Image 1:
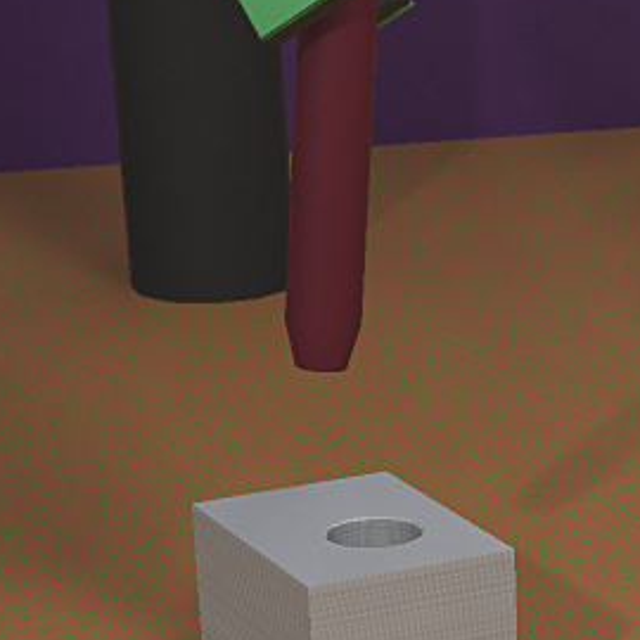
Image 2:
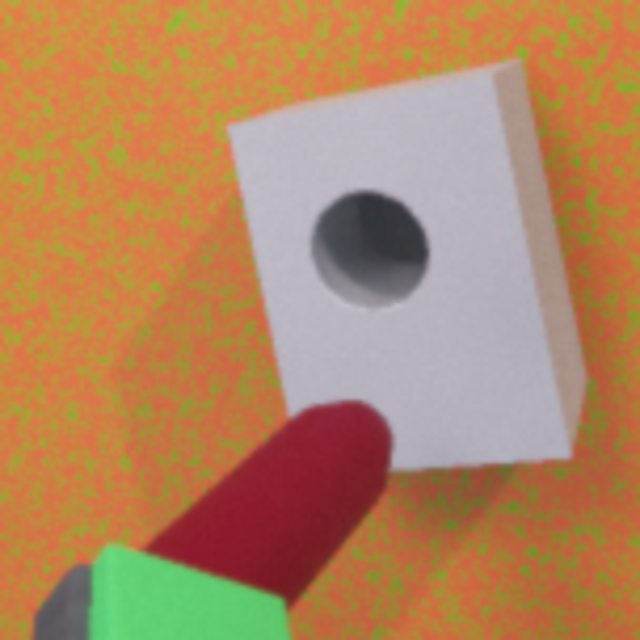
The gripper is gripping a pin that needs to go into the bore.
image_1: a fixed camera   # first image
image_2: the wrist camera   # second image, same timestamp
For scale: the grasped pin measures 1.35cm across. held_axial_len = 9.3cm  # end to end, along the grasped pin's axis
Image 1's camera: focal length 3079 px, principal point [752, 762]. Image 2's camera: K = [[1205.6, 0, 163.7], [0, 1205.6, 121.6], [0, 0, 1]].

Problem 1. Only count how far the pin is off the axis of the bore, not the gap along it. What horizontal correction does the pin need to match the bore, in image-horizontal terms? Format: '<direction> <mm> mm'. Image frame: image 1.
right 8 mm
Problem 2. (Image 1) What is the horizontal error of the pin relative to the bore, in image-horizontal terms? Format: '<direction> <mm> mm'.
left 8 mm
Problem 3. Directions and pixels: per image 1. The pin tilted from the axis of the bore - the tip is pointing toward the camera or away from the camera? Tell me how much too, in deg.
toward, 3°
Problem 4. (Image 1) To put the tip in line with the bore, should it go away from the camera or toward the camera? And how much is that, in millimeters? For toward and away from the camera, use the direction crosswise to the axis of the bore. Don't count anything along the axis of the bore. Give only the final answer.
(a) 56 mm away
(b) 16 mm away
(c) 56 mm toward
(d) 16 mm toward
d
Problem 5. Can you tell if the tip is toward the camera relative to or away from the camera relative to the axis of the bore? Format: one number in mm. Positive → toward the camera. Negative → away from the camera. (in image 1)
-16
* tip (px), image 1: [321, 366]
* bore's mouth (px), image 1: [374, 531]
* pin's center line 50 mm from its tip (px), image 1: [335, 81]
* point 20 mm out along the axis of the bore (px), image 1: [368, 422]
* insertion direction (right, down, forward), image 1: [0.00, 0.92, 0.38]
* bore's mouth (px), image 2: [368, 251]
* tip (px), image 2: [357, 435]
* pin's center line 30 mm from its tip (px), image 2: [255, 541]
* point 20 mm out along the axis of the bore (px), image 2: [332, 283]
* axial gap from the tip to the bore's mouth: 26 mm
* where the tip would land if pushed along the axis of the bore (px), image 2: [400, 373]
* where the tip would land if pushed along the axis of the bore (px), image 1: [328, 505]
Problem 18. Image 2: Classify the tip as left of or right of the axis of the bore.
right
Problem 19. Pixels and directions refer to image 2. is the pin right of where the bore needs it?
yes
